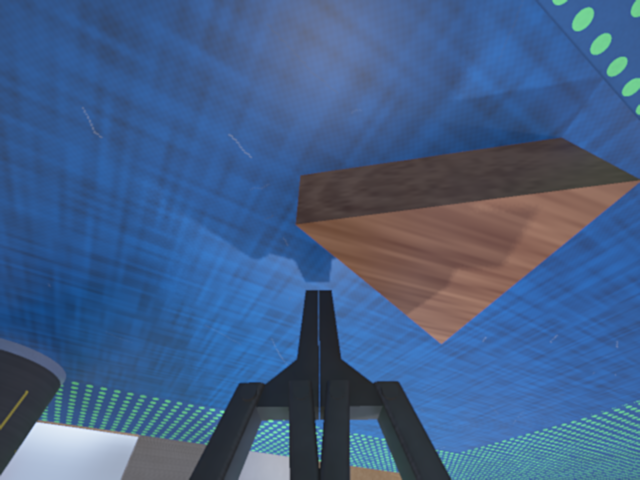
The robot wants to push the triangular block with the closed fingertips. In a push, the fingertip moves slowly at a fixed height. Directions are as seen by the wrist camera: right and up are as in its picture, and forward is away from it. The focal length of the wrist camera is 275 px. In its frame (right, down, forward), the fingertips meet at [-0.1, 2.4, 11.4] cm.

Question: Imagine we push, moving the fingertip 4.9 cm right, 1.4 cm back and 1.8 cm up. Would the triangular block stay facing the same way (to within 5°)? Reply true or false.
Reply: false
